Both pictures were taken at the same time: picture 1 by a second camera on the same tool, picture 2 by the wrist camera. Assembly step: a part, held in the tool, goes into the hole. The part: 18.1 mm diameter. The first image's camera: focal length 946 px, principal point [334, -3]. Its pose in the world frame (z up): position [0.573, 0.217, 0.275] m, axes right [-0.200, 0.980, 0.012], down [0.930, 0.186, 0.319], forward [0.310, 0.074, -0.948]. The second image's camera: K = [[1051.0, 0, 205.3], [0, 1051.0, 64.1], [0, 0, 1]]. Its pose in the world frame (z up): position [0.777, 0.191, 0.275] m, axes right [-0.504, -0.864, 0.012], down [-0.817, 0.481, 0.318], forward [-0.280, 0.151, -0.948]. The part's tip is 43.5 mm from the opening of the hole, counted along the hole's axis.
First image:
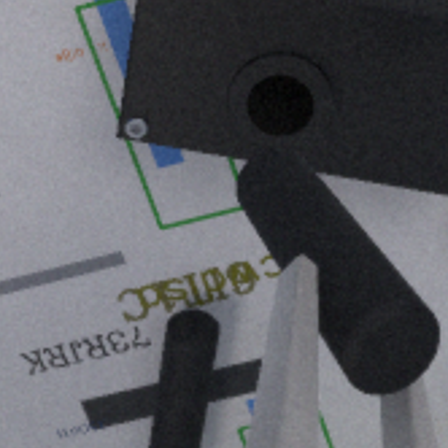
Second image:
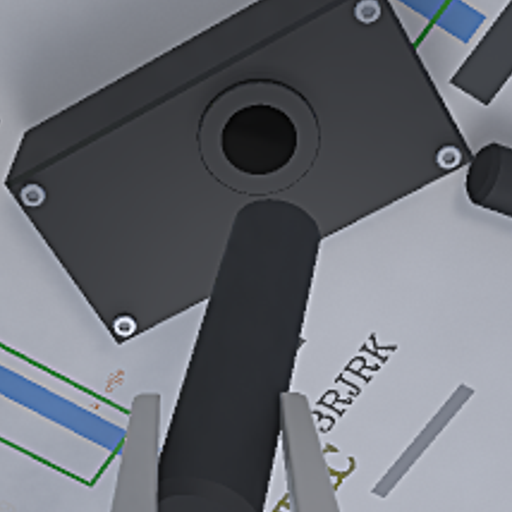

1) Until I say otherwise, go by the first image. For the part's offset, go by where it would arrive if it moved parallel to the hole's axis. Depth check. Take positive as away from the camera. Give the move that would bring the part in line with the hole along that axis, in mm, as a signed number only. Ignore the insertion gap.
+2

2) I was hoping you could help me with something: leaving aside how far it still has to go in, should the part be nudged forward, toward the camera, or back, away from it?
back

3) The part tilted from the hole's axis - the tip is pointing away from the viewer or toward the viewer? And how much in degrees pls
away, 4.8°

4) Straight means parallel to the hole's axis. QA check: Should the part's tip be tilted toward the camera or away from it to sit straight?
The tip should be tilted 4.8° toward the camera.

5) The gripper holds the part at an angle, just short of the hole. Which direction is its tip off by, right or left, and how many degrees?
Left, 20.7 degrees

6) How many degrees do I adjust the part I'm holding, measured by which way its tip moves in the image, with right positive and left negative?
20.7°
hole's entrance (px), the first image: [280, 105]
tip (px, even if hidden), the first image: [271, 180]
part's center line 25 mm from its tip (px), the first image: [308, 232]
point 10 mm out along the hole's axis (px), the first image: [278, 121]
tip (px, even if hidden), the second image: [277, 227]
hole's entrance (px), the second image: [259, 140]
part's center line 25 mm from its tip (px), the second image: [254, 318]
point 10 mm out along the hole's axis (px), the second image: [261, 156]
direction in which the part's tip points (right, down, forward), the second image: [0.23, -0.55, 0.80]
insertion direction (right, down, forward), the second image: [-0.01, -0.32, 0.95]
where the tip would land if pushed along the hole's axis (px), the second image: [264, 144]
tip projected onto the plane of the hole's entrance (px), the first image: [279, 100]

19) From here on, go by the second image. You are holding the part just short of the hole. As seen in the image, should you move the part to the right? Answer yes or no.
No

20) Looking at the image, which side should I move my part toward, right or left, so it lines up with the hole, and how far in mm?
Left, 1 mm
